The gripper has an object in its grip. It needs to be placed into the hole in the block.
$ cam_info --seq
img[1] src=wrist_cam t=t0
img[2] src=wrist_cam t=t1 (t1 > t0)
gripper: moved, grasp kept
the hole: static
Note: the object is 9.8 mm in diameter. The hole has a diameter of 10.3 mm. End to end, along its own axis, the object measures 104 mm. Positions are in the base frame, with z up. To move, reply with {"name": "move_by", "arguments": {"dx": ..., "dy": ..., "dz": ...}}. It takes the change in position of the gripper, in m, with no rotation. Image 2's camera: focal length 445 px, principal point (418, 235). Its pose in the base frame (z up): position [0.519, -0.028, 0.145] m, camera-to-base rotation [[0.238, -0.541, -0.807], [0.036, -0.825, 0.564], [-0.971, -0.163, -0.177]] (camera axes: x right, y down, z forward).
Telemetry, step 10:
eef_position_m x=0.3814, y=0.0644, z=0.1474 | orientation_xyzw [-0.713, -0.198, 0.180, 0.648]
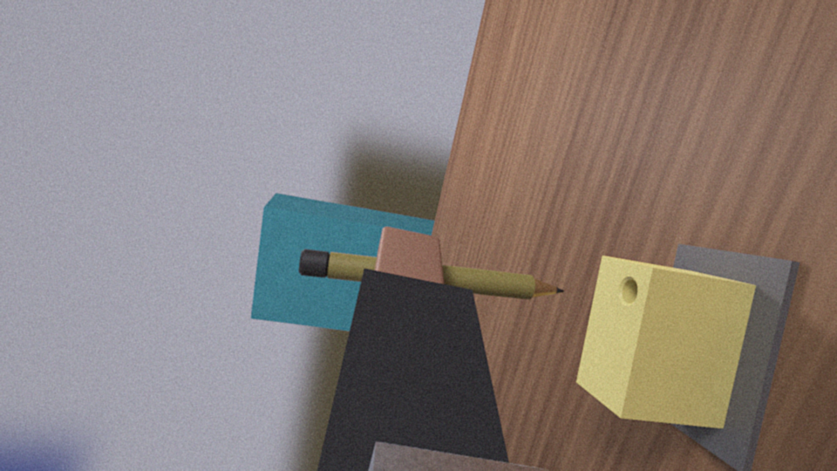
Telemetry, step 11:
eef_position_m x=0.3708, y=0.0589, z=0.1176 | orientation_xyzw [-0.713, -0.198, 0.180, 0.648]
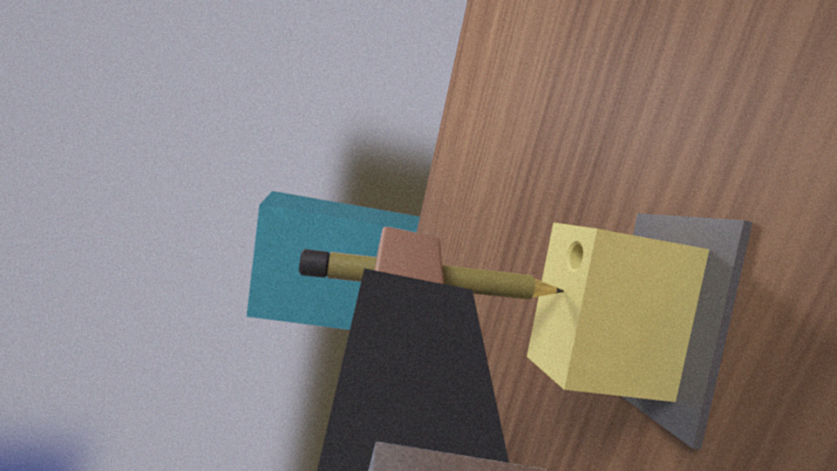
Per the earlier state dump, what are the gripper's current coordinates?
x=0.3708, y=0.0589, z=0.1176
